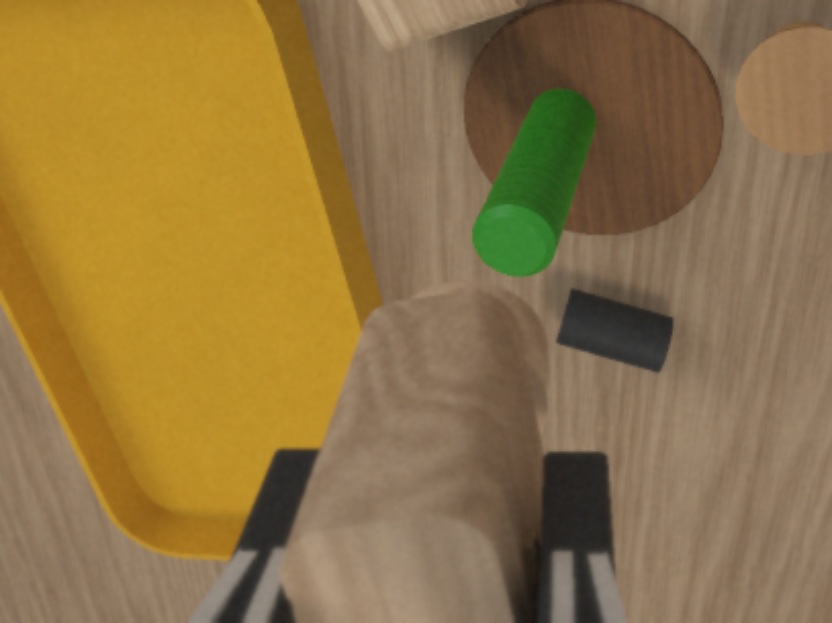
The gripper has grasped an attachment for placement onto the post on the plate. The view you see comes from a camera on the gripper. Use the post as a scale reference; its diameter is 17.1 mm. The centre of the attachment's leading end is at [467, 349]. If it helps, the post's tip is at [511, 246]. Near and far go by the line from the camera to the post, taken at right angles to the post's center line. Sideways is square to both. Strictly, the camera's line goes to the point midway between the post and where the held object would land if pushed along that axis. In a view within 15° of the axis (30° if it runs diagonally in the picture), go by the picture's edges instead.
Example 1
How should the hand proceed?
Tilt the attachment's rear end 7.8 deg to the left and 8.1 deg away from the viewer, pivoting on its leading end. Move the attachment 21 mm away from the viewer. Then slide it straight on.

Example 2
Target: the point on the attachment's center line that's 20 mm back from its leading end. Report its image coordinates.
[451, 452]

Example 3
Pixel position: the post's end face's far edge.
[501, 271]

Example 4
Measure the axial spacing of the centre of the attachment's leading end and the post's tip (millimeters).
53 mm

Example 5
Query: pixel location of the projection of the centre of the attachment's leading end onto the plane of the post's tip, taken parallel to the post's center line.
[543, 163]

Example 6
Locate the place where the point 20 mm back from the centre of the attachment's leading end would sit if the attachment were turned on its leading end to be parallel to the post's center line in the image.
[422, 461]

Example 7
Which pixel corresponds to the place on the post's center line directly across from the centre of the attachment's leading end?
[431, 447]
